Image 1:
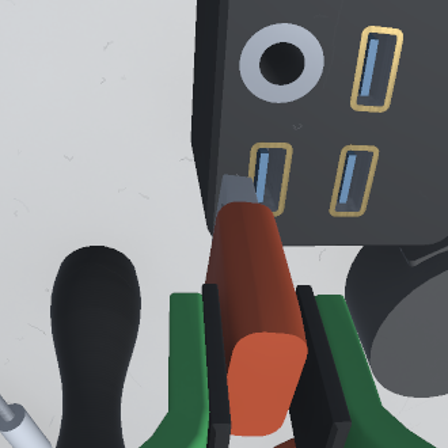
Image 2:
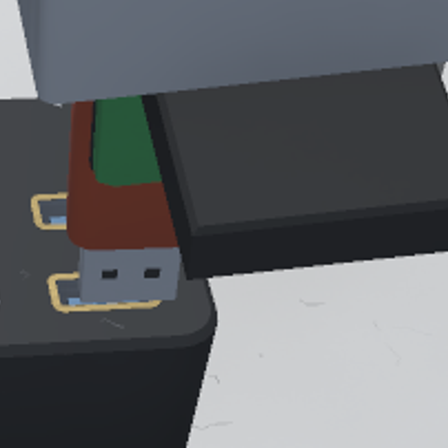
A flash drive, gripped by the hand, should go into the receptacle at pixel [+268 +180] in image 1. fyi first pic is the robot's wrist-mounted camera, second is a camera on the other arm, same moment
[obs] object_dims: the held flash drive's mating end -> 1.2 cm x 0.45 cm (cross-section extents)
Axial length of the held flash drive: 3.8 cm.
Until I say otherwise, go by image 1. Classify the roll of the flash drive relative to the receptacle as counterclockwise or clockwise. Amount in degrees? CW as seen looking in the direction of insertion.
Clockwise, 5°

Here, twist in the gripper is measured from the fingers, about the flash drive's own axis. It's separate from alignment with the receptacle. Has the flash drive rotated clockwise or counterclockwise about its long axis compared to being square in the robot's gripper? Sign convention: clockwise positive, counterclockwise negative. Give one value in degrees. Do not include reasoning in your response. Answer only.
5

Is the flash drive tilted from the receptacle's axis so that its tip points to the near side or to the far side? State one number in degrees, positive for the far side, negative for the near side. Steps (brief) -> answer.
If it were straight, the flash drive would be seen about 35° from end-on
It's seen about 29° from end-on
Its back end leans 35 - 29 = 6° to the near side, so its tip points to the far side
Answer: 6

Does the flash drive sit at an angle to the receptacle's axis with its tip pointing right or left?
Right

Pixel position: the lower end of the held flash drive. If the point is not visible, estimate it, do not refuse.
(231, 209)

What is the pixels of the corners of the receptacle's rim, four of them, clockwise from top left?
(257, 147), (286, 148), (277, 211), (250, 211)

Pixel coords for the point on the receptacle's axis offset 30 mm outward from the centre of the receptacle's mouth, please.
(311, 302)

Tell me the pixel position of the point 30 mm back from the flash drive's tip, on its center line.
(252, 337)

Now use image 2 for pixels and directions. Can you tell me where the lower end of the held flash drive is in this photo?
(126, 289)

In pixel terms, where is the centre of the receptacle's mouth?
(104, 290)

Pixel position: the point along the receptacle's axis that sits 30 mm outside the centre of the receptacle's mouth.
(135, 117)

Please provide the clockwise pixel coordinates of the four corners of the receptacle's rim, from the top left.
(54, 279), (146, 275), (153, 301), (60, 306)

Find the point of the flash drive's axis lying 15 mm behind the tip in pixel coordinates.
(134, 209)

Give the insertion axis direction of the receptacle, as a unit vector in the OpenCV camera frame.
[-0.03, 0.62, 0.79]

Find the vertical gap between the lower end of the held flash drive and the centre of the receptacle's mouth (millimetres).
7.8 mm

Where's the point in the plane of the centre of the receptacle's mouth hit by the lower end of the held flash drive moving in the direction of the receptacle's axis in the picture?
(118, 330)

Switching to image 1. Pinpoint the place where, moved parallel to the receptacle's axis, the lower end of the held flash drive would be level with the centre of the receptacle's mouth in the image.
(224, 183)

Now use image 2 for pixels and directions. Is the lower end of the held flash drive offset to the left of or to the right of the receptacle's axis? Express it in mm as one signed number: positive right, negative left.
2.8

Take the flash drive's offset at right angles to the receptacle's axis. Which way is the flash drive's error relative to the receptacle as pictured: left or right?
Right

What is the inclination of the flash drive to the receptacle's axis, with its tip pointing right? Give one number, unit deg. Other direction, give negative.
4

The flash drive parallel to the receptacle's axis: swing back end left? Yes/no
No
